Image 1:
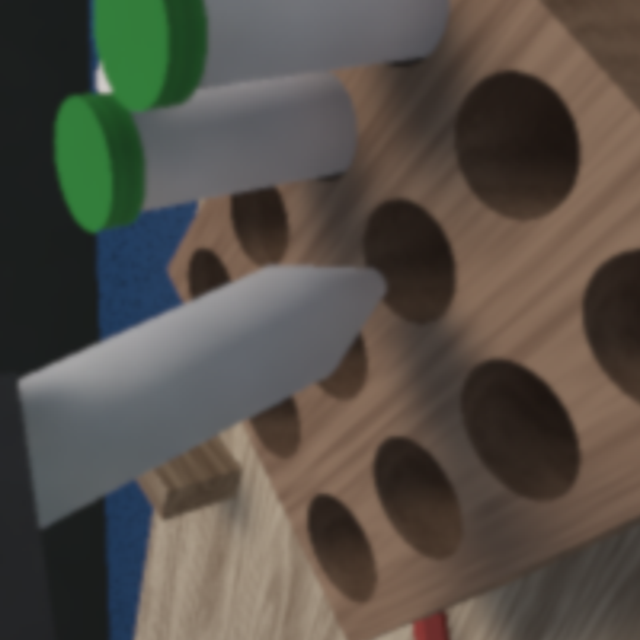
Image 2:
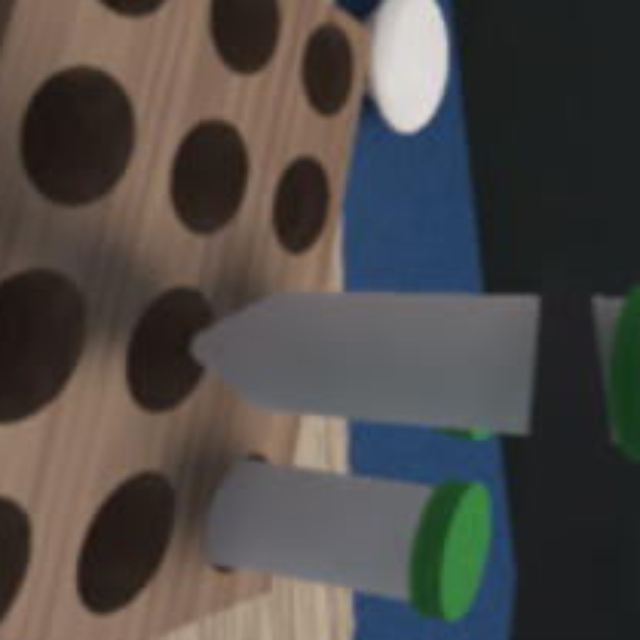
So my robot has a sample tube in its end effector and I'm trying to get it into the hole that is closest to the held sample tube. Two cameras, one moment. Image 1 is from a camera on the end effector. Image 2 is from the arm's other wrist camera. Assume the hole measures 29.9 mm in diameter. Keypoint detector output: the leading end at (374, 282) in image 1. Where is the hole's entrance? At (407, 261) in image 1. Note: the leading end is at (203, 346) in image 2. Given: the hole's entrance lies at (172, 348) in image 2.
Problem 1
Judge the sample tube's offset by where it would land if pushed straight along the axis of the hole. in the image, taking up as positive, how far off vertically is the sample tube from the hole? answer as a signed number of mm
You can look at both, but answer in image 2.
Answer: +1.5 mm
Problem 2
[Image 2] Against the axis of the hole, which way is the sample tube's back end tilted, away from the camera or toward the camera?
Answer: Toward
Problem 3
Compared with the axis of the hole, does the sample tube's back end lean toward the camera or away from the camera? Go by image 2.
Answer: Toward
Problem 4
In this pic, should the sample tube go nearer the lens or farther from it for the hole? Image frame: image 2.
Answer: Farther
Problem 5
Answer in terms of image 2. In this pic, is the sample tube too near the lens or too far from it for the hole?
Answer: Too near
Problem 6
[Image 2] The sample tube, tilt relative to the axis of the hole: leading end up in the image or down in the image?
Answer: Down
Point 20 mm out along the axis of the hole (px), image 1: (336, 278)
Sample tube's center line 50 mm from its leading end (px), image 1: (199, 368)
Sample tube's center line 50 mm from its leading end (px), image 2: (375, 355)
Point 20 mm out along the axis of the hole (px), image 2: (244, 357)
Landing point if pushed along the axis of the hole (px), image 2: (167, 341)
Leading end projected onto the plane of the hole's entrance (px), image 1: (409, 273)
